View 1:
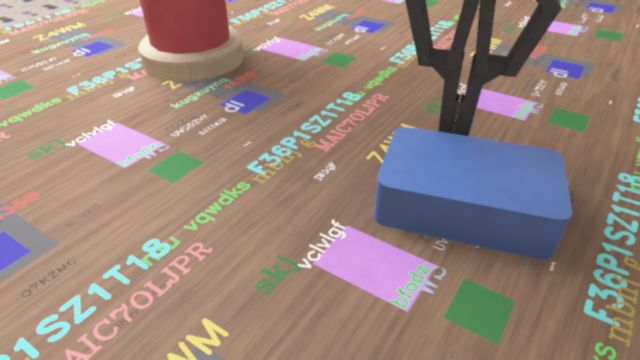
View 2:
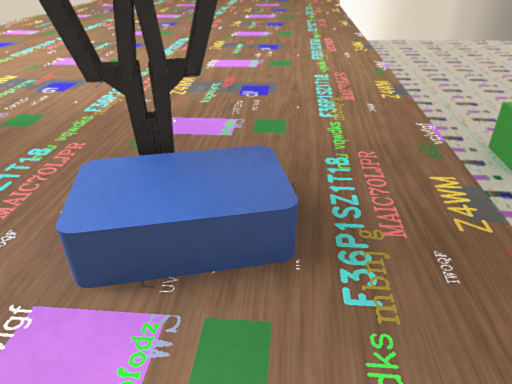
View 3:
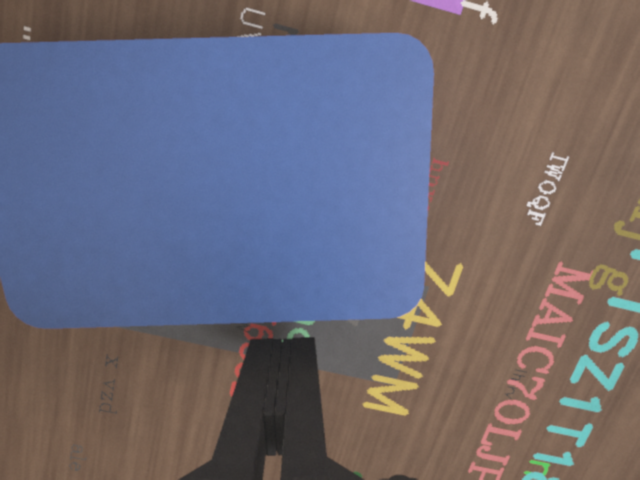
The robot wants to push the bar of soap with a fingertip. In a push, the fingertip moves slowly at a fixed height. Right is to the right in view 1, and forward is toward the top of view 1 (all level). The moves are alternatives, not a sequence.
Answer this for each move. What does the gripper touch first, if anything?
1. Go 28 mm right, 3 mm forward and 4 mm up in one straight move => Nothing
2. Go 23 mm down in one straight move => The table
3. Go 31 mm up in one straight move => Nothing
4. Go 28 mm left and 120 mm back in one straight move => The bar of soap
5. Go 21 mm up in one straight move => Nothing
